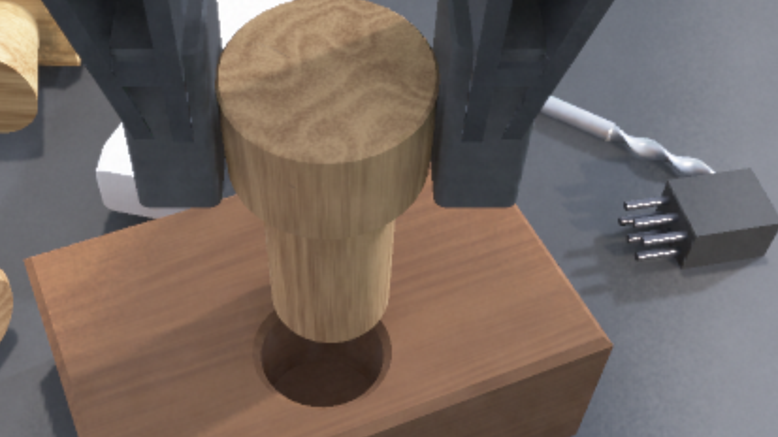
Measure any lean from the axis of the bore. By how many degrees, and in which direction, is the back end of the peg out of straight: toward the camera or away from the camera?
5°, toward the camera
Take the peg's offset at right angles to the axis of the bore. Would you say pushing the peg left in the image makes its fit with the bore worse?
No
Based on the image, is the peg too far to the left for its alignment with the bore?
No
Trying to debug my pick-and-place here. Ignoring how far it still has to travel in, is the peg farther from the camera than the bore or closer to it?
Farther
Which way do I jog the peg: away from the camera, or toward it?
toward
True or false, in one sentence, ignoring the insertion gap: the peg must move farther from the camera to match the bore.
False, it must not move farther from the camera.
